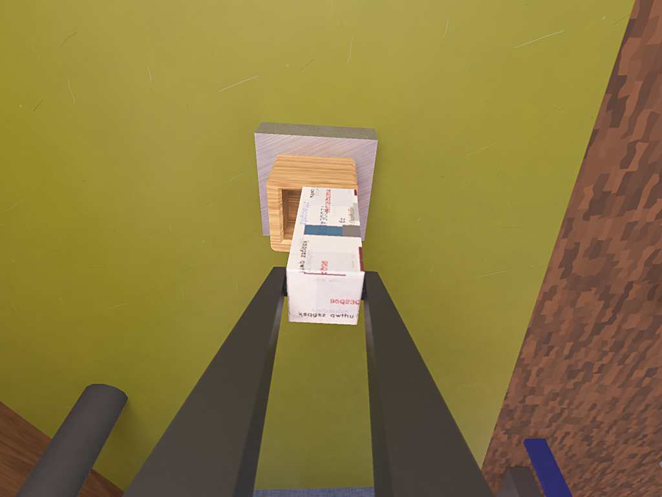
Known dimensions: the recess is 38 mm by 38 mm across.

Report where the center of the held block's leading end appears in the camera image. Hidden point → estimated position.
(328, 210)
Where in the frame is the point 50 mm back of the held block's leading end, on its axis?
(325, 261)
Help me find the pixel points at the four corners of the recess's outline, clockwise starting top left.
(281, 190), (342, 194), (338, 244), (283, 241)
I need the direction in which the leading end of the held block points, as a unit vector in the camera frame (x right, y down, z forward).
[0.02, -0.60, 0.80]
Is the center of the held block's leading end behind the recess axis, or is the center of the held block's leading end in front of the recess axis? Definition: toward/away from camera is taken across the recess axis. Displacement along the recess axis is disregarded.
In front
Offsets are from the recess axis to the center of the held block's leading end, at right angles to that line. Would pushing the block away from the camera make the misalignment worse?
No
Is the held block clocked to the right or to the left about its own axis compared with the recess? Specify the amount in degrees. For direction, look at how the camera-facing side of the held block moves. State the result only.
0 degrees
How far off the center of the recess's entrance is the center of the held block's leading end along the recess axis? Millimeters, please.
4.4 mm
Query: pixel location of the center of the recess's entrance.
(311, 218)
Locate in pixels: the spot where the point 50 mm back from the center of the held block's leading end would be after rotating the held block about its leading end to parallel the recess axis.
(325, 261)
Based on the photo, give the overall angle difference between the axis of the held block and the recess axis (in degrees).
0 degrees
